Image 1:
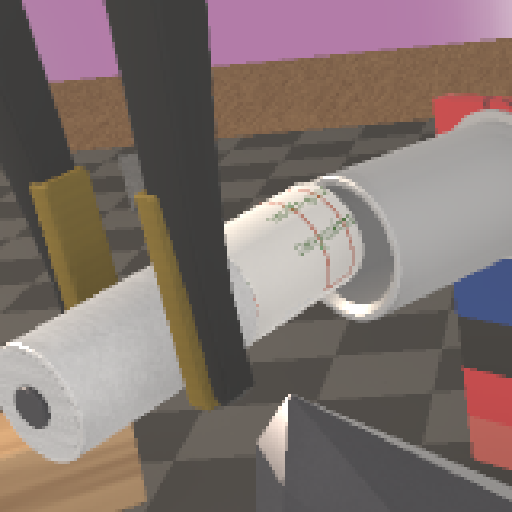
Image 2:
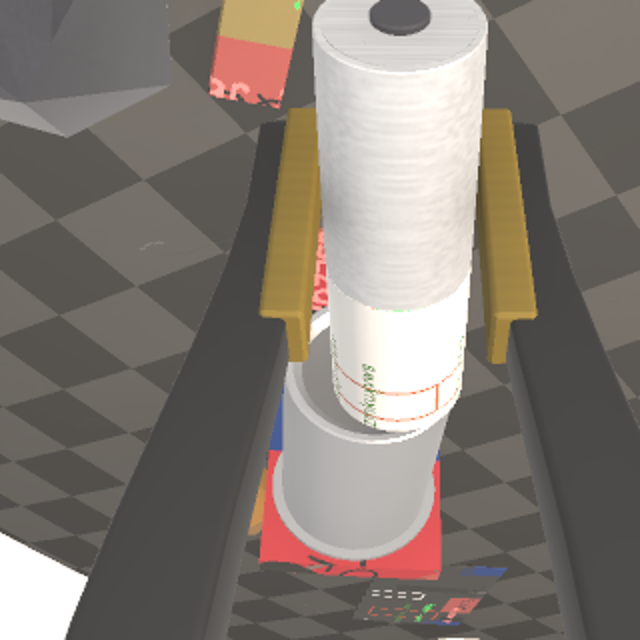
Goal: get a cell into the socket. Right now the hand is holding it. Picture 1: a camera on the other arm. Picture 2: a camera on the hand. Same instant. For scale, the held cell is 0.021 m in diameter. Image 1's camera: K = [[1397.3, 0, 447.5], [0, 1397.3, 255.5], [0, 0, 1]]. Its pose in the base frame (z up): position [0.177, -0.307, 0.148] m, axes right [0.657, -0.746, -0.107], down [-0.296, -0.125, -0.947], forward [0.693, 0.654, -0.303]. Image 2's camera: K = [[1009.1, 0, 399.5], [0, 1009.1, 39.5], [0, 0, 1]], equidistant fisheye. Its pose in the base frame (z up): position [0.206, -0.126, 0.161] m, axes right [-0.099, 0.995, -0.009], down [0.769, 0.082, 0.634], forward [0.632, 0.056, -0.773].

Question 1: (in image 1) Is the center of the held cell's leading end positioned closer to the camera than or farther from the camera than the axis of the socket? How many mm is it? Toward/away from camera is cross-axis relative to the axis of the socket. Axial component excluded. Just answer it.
2.7 mm farther
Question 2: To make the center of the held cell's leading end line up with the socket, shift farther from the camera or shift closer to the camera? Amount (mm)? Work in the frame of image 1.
2.7 mm closer
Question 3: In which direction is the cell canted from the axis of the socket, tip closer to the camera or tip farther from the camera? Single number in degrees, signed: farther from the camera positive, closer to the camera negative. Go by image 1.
3
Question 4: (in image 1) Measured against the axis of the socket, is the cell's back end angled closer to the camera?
Yes
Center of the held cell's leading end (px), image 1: (321, 233)
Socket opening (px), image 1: (343, 250)
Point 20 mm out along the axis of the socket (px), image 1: (265, 282)
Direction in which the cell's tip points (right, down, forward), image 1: [0.57, -0.40, 0.72]
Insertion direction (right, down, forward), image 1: [0.66, -0.30, 0.69]
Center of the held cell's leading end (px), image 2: (397, 380)
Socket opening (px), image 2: (371, 366)
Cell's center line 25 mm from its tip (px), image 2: (398, 279)
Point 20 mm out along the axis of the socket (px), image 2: (381, 297)
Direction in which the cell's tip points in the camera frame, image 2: [-0.01, 0.83, 0.56]
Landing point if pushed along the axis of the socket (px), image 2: (396, 384)
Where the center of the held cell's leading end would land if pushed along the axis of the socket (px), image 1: (326, 231)
